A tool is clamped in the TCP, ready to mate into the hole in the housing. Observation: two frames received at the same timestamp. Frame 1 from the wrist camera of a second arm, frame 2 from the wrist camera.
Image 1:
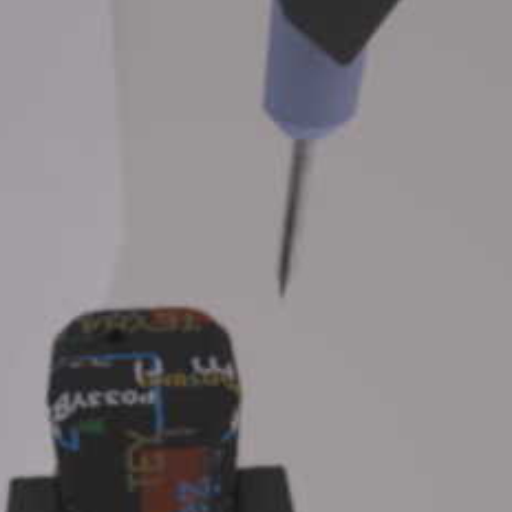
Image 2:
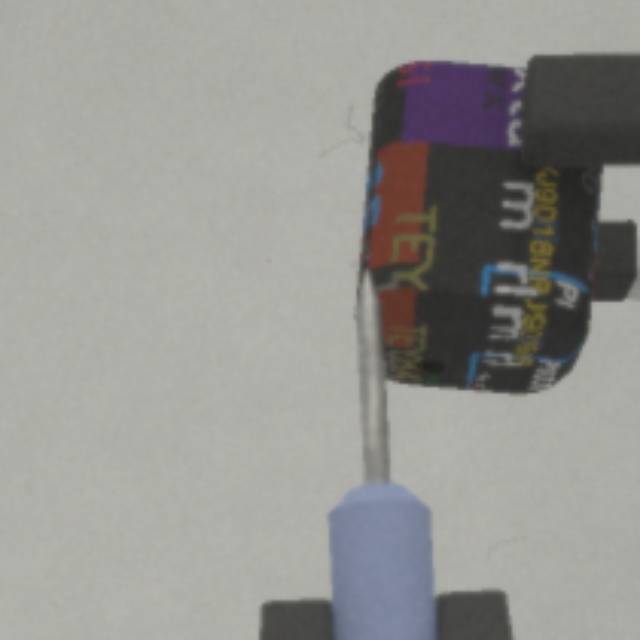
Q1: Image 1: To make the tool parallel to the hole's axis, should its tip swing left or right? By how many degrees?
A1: 1° right
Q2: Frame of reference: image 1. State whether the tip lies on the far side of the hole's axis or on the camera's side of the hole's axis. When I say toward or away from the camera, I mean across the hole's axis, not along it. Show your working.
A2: Image 1: tip at [282, 300], hole at [115, 336]
Image 2: tip at [366, 270], hole at [431, 366]
Let g be the gap along the axis, d the offset away from image 1's camera, and s the offset to the right in image 1
s ≈ 19.5 mm
In image 1 it looks 3.0 mm out along the axis: 0.87 g + 0.49 d - 0.06 s = 3.0
In image 2 it looks -6.4 mm across the axis (right is positive): -1.0 d + 0.09 s = -6.4
Solving: g = 0.2 mm, d = 8.2 mm
Answer: Far side
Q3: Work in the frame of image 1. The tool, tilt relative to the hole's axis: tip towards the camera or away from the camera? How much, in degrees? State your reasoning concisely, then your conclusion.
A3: If it were straight, the tool would be seen about 63° from end-on
It's seen about 55° from end-on
Its back end leans 63 - 55 = 8° towards the camera, so its tip points away from the camera
Answer: 8° away
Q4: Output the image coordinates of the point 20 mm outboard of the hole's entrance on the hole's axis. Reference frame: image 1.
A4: [100, 143]
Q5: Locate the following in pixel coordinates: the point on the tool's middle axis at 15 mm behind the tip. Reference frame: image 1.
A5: [299, 174]
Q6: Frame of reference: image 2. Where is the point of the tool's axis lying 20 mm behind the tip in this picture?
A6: [378, 495]
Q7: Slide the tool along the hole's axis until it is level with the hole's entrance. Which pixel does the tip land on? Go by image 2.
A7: [367, 268]
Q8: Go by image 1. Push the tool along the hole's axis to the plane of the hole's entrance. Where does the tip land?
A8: [282, 301]
